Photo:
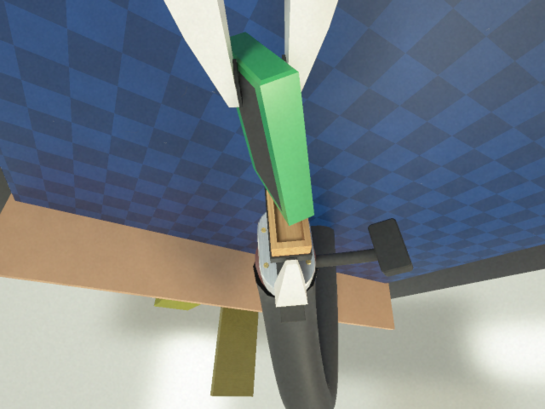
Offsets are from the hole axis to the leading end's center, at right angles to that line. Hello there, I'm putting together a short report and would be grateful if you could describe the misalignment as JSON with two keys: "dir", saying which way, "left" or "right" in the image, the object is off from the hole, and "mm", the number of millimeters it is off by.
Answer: {"dir": "left", "mm": 3.1}

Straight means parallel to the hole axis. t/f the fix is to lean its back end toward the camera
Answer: true

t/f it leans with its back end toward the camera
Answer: false

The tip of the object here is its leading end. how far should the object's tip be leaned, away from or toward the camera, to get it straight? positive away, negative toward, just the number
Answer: +17°

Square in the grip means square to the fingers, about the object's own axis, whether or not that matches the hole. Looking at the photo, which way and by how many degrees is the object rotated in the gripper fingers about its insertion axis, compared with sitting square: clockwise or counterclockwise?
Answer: counterclockwise, 19°

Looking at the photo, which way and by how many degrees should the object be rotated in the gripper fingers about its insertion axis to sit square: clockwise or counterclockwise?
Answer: clockwise, 19°

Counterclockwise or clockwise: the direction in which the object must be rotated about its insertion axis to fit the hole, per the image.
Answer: clockwise

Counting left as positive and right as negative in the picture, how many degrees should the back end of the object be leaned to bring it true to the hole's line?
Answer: -8°

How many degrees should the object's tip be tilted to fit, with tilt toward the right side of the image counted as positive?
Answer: -8°

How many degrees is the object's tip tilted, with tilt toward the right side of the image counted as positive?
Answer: 8°
